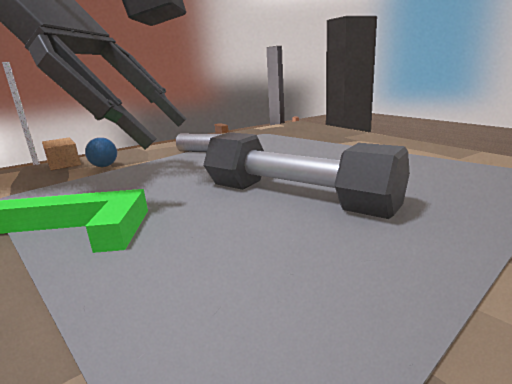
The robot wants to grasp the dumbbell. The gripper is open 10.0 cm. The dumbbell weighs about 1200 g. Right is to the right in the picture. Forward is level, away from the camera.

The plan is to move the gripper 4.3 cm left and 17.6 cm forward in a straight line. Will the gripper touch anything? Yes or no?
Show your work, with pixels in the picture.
Path of the gripper's tip: (169, 131) to (169, 111)
Height above the table: 5.9 cm to 5.9 cm
Nothing is in the way.
Answer: No
